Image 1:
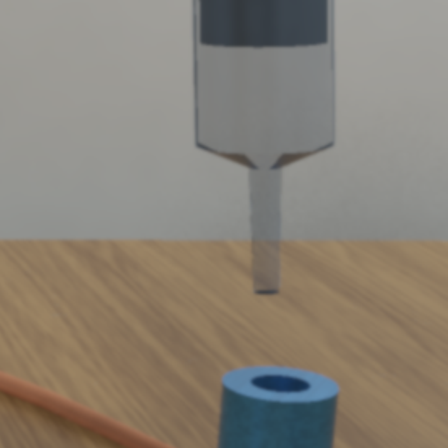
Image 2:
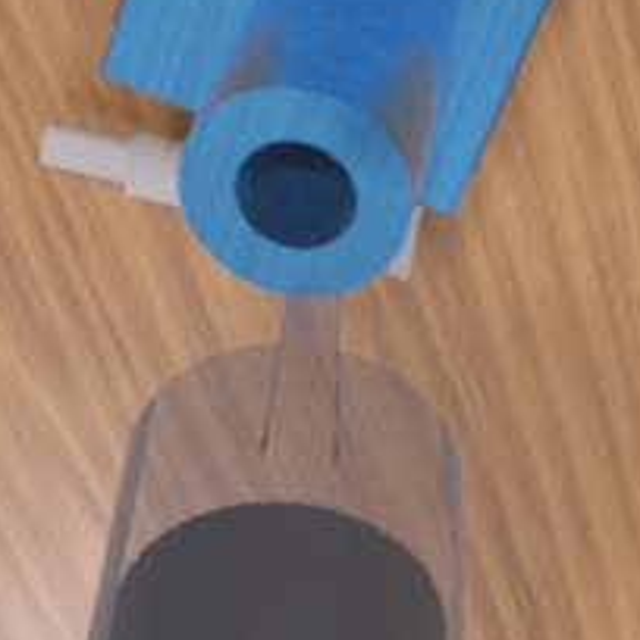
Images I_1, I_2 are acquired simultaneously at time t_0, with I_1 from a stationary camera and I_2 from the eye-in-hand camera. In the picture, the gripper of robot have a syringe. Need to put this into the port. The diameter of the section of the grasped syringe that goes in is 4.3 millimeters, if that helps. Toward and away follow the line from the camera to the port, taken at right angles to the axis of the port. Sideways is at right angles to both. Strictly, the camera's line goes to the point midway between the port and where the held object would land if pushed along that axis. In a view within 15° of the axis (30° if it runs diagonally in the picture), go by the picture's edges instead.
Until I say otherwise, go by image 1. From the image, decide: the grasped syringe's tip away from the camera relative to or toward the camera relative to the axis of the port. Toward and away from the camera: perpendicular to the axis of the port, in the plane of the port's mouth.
away

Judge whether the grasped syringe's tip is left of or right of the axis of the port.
left

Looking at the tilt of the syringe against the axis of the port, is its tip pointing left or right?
right

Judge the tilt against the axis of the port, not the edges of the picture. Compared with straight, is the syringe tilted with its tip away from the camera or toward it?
It's tilted with its tip toward the camera.

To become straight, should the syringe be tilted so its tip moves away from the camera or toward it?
It should be tilted so its tip moves away from the camera.
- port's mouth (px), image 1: [280, 383]
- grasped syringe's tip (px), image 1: [266, 292]
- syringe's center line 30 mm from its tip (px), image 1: [264, 62]
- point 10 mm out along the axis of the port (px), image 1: [287, 310]
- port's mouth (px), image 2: [296, 195]
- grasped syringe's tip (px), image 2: [313, 300]
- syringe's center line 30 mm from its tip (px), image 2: [285, 597]
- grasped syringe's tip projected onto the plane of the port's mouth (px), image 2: [338, 216]
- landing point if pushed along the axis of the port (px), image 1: [259, 379]
